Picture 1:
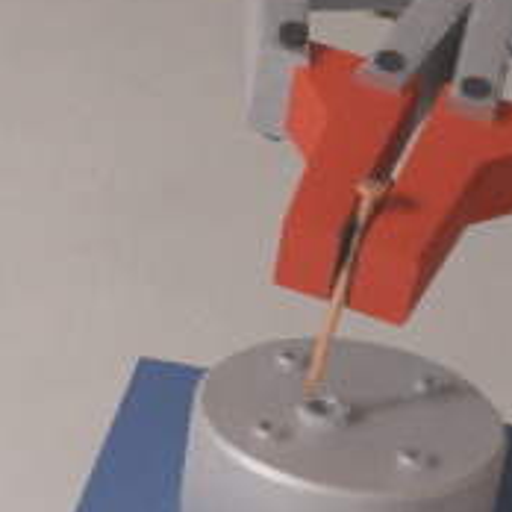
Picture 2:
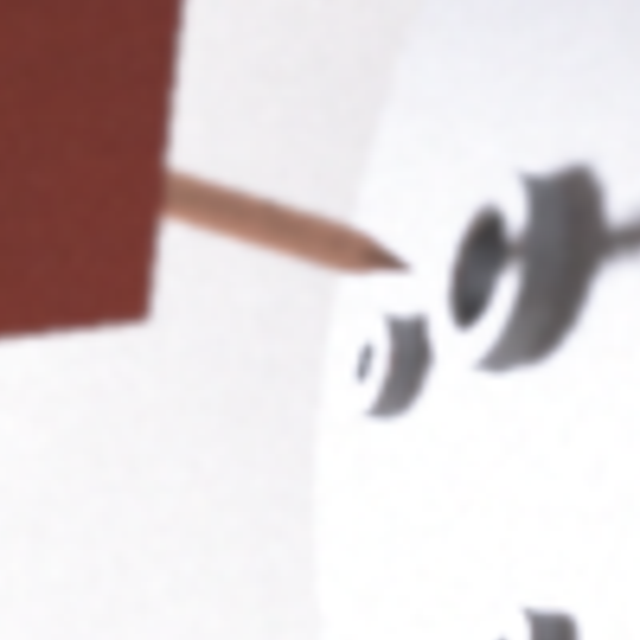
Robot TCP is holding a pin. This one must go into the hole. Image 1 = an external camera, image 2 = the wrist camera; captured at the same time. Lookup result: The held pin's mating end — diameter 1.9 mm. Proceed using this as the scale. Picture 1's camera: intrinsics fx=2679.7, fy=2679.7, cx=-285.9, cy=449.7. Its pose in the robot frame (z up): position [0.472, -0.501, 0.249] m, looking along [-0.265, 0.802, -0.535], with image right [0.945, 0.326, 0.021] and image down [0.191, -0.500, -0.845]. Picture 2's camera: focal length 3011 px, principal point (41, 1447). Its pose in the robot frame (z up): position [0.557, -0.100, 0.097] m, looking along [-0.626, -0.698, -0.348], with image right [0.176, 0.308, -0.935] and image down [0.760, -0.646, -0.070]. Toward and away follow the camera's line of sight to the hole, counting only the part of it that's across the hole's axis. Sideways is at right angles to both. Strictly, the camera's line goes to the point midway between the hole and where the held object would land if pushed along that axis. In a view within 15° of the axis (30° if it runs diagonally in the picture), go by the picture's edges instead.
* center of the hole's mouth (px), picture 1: (324, 405)
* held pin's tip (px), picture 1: (306, 401)
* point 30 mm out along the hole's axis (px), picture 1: (354, 226)
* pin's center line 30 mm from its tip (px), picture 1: (363, 217)
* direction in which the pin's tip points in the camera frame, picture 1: [-0.17, 0.87, 0.46]
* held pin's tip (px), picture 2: (415, 271)
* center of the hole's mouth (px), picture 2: (476, 268)
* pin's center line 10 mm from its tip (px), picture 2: (205, 205)
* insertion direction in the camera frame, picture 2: [0.93, 0.07, 0.35]
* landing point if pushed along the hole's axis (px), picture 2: (441, 277)
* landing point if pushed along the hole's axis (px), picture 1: (305, 408)
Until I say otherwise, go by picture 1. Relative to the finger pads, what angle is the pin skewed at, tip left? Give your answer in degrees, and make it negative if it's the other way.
0
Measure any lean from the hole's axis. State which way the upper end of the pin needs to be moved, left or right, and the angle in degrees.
Left, 7 degrees
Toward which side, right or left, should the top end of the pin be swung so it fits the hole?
left
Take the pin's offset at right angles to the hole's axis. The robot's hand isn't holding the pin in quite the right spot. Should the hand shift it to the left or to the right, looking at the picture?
It should shift it to the right.
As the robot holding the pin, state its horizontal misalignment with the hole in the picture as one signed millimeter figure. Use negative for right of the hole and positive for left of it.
+3 mm
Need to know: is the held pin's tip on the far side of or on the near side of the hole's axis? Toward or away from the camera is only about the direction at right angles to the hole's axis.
near side
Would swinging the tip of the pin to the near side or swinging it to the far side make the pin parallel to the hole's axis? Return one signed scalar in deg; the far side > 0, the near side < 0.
6
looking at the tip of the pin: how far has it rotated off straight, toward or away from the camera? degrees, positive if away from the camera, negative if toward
-6°
